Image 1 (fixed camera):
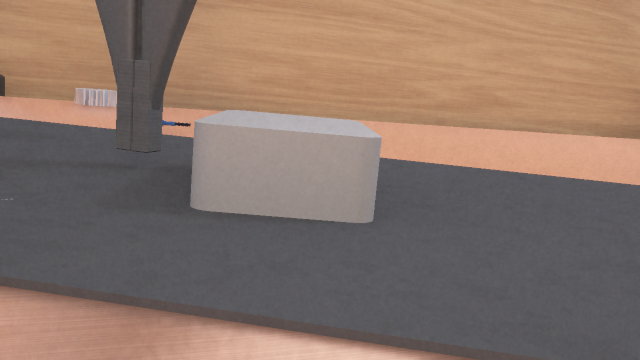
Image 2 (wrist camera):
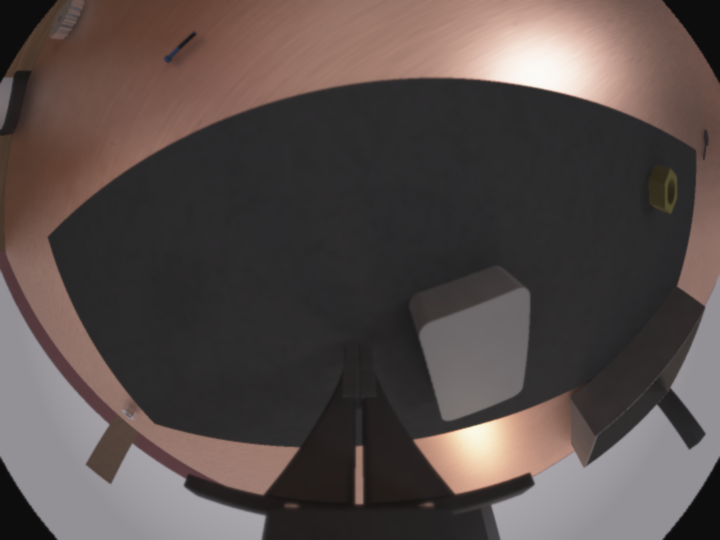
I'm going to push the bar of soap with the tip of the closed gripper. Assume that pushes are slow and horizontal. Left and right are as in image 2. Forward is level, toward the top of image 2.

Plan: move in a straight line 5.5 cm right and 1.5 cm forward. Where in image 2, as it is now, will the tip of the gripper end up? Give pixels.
(463, 325)

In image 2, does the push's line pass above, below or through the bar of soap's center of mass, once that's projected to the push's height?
Above it

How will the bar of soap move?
It slides, and turns clockwise by about 30° (seen from above).
